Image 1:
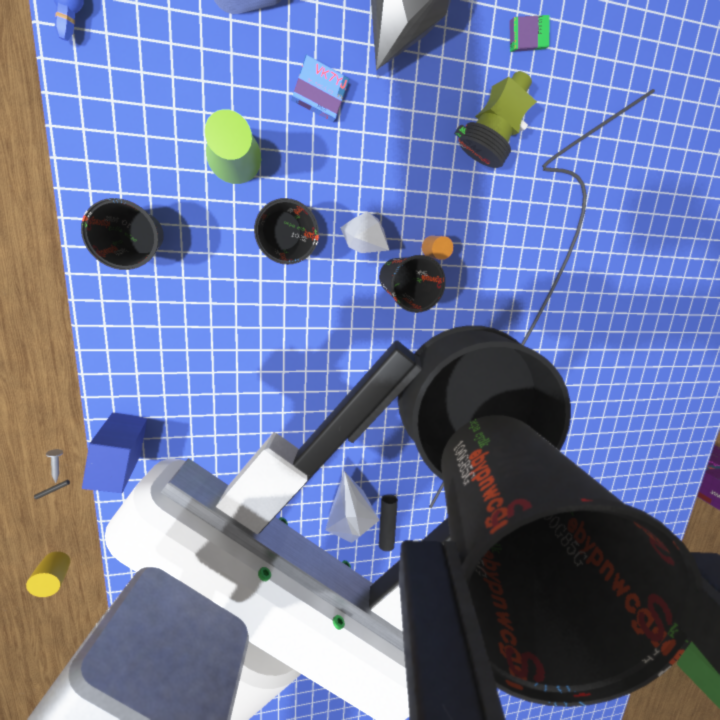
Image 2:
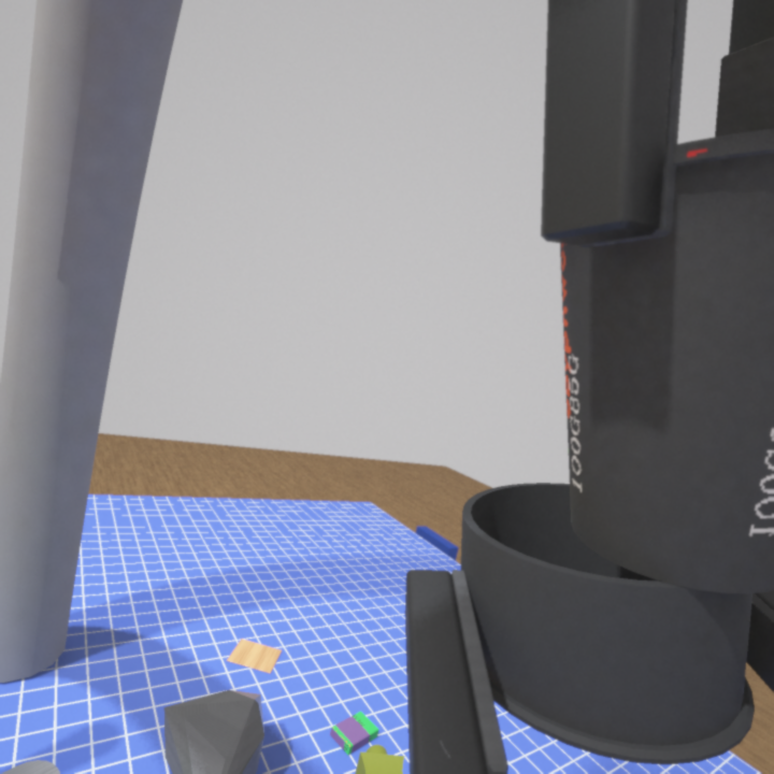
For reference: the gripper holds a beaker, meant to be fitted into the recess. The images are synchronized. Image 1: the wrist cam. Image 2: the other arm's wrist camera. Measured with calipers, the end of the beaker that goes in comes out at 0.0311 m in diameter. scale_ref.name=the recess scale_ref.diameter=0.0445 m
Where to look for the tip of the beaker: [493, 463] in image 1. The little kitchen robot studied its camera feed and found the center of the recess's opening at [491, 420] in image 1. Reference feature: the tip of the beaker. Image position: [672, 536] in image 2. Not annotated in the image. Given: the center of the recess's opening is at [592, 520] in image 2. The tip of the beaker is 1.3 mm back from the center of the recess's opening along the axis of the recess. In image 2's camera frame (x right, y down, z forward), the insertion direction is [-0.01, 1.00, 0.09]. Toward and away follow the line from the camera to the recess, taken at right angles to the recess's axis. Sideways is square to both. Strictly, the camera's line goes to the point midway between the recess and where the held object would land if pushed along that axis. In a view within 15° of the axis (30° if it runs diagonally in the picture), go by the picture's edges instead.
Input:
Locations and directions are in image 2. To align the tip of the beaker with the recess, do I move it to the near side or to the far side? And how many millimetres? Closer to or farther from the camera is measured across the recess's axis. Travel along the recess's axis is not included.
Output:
far side, 4.5 mm

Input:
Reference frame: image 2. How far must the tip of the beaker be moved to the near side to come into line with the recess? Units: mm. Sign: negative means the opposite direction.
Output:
-4.5

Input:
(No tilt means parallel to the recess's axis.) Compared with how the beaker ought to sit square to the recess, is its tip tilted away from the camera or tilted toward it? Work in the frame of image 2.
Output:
Away from the camera

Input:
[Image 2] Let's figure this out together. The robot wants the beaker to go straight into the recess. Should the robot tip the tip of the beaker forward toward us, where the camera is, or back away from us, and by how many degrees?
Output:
Forward toward us, 4 degrees.

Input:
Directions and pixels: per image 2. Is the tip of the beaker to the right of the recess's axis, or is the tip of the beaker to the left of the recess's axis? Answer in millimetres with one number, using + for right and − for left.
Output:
12.5

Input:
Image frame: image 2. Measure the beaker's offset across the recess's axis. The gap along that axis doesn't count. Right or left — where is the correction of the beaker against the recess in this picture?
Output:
Left
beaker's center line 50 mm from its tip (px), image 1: [564, 590]
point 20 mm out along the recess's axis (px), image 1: [518, 447]
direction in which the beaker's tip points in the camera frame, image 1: [0.03, -0.25, 0.97]
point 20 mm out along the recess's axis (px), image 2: [597, 414]
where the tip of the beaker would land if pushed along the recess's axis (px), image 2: [671, 544]
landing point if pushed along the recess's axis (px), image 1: [491, 461]
